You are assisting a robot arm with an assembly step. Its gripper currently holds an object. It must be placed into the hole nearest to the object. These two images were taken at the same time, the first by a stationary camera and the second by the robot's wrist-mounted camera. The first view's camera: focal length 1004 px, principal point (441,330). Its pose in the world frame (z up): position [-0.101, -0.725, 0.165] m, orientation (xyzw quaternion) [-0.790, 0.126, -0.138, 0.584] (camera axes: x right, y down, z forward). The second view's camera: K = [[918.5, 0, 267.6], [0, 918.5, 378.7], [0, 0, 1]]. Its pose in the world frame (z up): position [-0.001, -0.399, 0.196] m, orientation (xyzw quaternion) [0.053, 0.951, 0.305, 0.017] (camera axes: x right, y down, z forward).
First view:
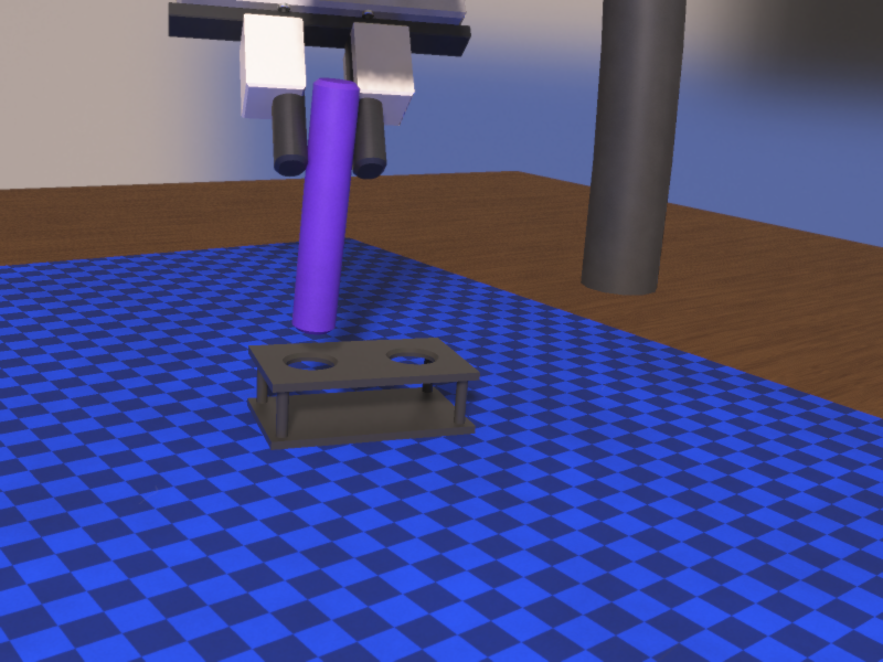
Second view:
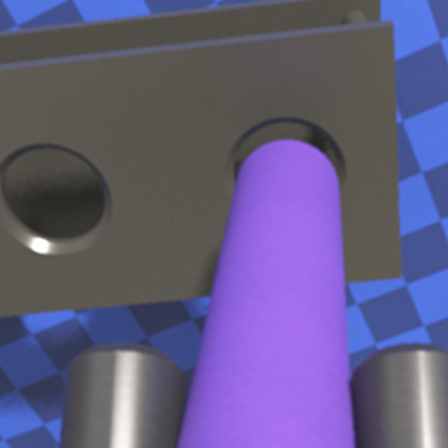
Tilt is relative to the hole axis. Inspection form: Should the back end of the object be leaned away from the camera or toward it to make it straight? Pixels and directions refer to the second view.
The back end should be leaned 4° away from the camera.
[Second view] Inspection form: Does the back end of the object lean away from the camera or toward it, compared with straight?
The back end leans 4° toward the camera.
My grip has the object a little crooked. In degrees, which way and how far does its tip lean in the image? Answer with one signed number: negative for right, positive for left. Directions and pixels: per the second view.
-2°
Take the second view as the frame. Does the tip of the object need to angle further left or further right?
Further left
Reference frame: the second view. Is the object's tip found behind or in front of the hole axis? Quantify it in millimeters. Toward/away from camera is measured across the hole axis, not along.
4.7 mm in front
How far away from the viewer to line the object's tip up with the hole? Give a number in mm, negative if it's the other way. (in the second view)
4.7
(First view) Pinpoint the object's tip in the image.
(313,328)
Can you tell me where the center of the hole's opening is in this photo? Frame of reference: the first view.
(310,361)
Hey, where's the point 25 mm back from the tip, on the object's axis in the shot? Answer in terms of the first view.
(318,271)
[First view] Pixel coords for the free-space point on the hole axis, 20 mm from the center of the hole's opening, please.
(312,316)
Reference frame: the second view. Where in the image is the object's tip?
(287,187)
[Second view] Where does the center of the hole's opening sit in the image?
(285,176)
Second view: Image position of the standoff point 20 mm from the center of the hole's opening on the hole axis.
(287,222)
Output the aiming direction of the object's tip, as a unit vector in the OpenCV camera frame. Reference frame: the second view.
[0.05, -0.52, 0.85]
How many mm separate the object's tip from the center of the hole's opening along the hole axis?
15.9 mm
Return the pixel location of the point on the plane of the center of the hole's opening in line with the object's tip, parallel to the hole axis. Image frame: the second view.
(285,153)
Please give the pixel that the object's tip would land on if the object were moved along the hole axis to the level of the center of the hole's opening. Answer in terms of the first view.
(312,364)
